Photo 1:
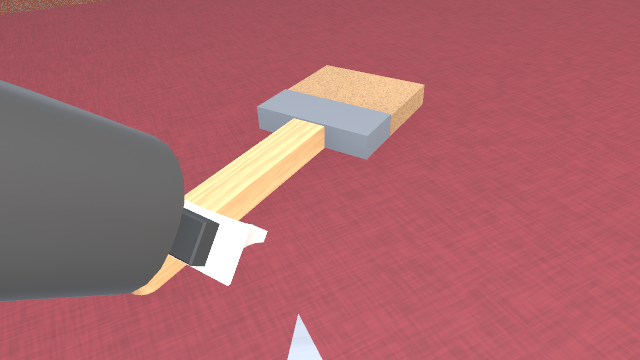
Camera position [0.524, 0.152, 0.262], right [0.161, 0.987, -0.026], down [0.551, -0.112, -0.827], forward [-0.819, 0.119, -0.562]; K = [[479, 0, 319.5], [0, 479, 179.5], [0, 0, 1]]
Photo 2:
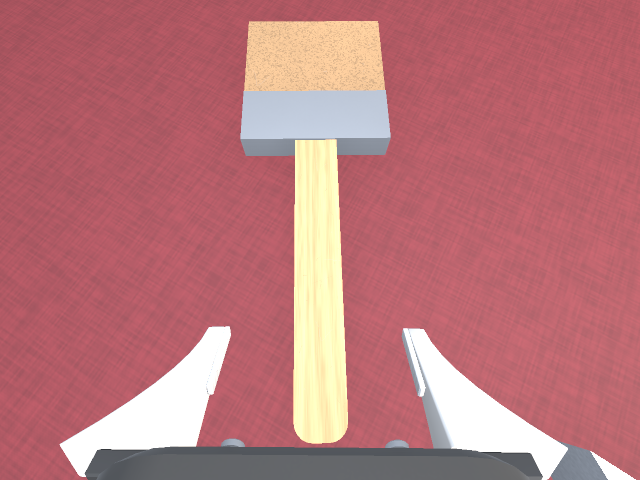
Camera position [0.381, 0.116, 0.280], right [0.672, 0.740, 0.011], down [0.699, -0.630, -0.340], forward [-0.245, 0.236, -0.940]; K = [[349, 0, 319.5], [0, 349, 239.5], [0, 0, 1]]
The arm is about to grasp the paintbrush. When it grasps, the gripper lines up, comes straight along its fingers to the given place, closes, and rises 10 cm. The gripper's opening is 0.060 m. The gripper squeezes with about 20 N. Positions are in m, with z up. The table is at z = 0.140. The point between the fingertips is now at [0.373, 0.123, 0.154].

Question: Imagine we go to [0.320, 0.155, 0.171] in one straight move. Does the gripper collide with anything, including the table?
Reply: No.
